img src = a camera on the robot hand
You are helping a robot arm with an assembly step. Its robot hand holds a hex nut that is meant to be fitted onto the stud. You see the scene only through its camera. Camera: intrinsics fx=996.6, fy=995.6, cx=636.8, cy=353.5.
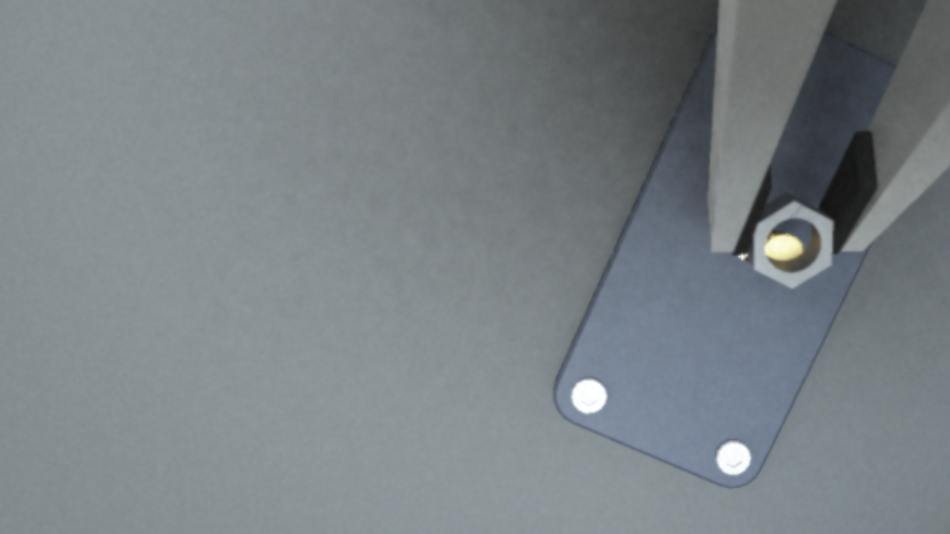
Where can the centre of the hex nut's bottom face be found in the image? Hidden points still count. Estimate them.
(784, 234)
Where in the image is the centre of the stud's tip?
(783, 256)
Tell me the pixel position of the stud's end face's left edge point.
(761, 256)
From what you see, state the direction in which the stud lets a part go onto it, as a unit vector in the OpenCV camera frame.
[-0.06, -0.18, 0.98]
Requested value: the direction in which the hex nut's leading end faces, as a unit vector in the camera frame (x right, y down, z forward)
[-0.07, -0.38, 0.92]
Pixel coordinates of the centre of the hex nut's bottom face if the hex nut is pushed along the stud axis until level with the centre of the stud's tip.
(779, 232)
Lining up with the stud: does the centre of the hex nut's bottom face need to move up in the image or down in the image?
Down
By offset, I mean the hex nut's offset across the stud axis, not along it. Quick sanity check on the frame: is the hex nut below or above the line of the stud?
Above
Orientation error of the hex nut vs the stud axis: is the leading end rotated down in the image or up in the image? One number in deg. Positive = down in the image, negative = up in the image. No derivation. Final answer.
-12
